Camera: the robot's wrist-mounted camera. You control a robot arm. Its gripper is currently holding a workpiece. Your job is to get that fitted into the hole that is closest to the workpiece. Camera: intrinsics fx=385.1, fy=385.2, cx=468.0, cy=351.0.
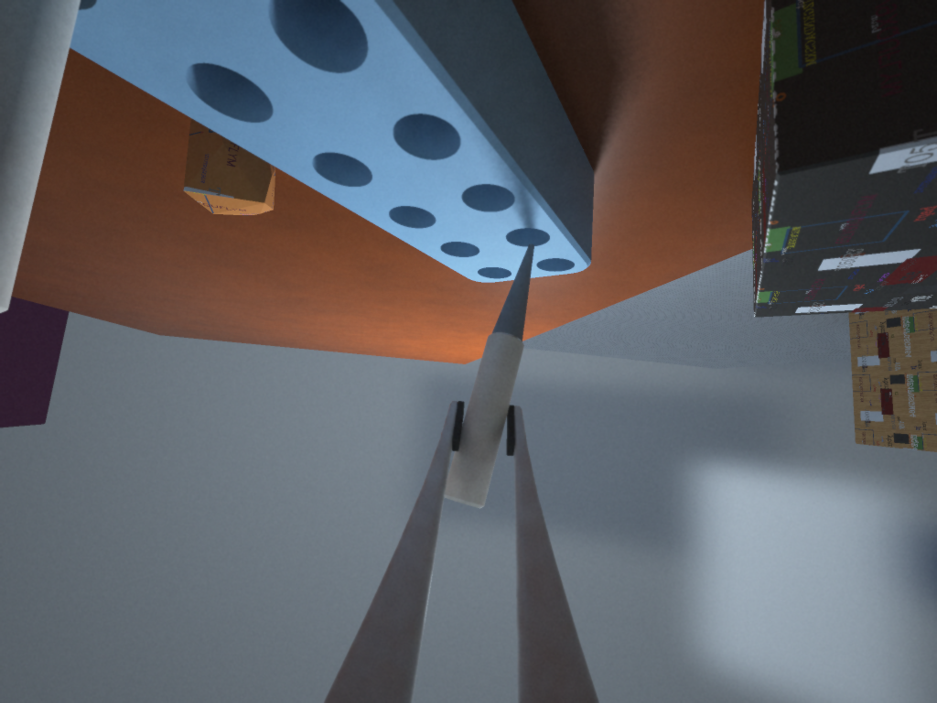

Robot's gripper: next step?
Tilt the workpiece's tail end 10° right and 14° farther from the camera, pivoting on its tip. Move the workpiece 0.35 cm closer to the camera. Then slide it straight in.

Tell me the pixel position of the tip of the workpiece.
[531, 245]

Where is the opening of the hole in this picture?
[527, 237]

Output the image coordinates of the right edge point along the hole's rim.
[550, 238]

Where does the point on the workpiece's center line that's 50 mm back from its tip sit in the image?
[501, 357]

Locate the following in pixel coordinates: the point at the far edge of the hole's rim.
[527, 246]

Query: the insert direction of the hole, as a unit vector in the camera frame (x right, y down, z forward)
[0.08, -0.99, 0.13]

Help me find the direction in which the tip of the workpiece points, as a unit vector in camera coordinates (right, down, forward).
[0.27, -0.90, 0.33]

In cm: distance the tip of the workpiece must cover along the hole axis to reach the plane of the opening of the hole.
0.17 cm

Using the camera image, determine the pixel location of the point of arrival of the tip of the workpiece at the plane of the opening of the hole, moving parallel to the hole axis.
[531, 241]

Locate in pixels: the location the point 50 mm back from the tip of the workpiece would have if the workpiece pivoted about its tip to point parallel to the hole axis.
[524, 368]

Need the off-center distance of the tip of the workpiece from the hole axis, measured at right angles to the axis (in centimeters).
0.39 cm
